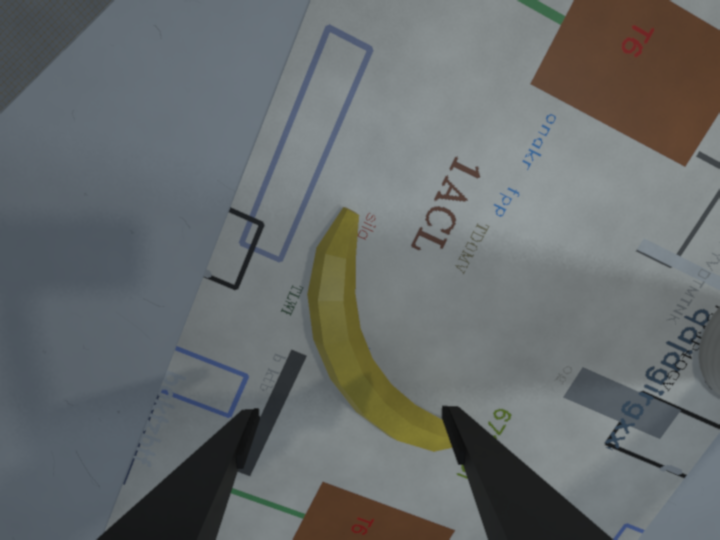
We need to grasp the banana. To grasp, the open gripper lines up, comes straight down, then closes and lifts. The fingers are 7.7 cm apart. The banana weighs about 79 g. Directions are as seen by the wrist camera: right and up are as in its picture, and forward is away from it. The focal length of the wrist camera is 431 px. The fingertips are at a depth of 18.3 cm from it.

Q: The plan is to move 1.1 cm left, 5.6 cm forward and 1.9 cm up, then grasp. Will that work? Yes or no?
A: No
